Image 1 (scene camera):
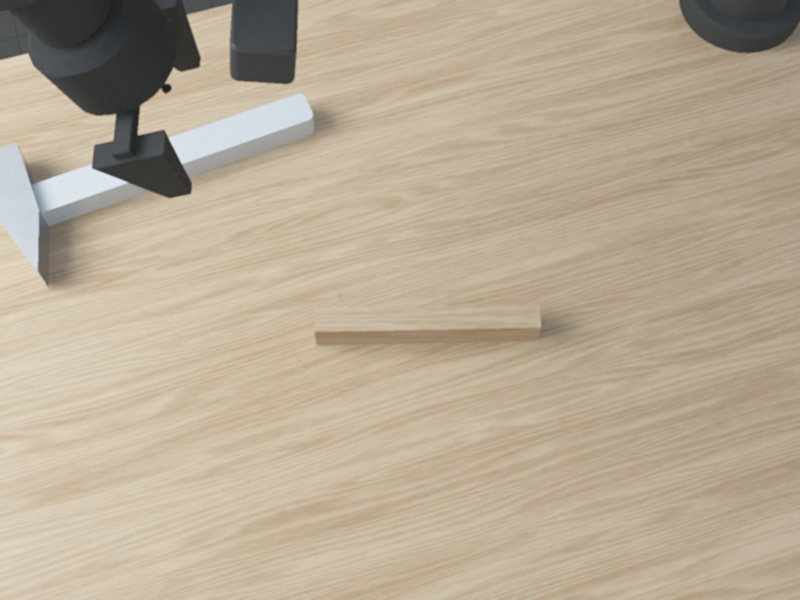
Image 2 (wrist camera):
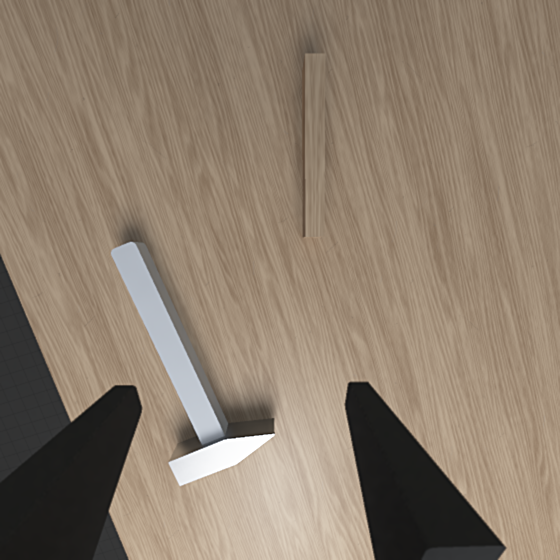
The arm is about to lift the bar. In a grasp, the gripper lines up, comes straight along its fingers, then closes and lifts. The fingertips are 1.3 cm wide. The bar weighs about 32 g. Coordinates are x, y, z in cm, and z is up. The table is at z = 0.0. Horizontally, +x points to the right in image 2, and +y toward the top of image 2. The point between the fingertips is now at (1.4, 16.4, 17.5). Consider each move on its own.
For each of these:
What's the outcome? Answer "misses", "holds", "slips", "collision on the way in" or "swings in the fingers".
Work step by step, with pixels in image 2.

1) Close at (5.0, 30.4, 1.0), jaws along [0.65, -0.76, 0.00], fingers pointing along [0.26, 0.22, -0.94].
Open fingertips: (274, 106) and (328, 172)
Their height above the table: 1.0 cm
Way in: a finger hits the bar at (324, 180).
Answer: collision on the way in

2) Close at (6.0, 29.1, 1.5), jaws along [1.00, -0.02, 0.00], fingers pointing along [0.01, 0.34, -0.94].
Open fingertips: (271, 153) and (355, 156)
Their height above the table: 1.5 cm
Way in: clear.
The fingers overlap it by 1.1 cm from their tips.
Width at the pads: 1.5 cm
Once gripped, the pads press on it head-on.
Weight: about 32 g
Center of mass: (313, 152)
The pads can hold that.
Answer: holds
